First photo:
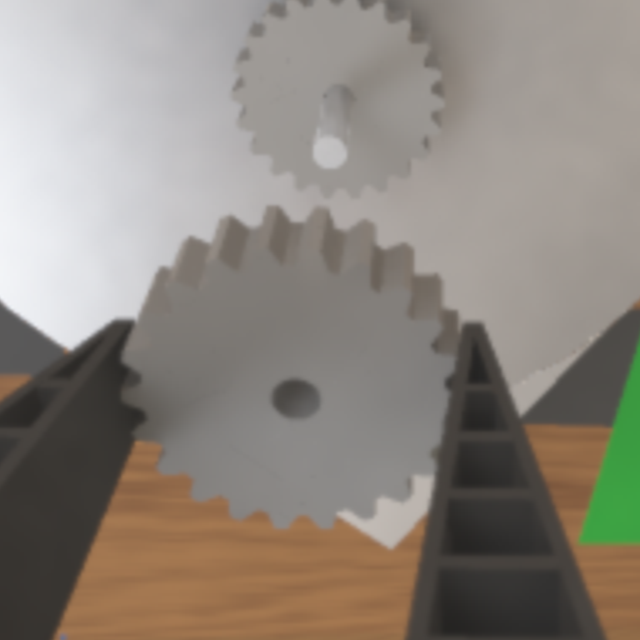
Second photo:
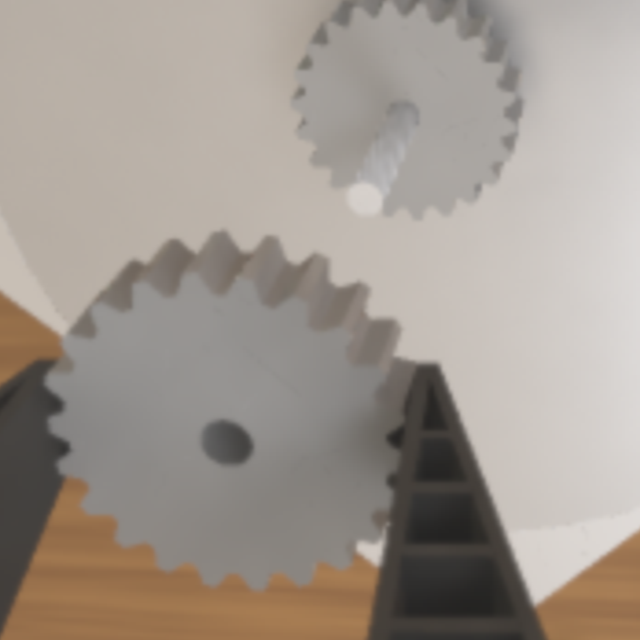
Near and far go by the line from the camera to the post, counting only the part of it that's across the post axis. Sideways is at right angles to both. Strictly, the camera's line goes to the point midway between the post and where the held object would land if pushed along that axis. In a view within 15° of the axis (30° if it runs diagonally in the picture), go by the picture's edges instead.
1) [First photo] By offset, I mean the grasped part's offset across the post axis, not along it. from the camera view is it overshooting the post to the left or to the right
to the right
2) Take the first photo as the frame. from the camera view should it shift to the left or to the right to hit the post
to the left
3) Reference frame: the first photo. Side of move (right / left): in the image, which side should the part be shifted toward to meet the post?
Left
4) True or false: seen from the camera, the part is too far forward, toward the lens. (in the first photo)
False
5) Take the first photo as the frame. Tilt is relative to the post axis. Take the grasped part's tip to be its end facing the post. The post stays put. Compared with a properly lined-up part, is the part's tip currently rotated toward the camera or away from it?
The tip is rotated 5° toward the camera.
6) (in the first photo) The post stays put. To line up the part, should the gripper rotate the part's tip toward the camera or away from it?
Rotate the tip 5° away from the camera.
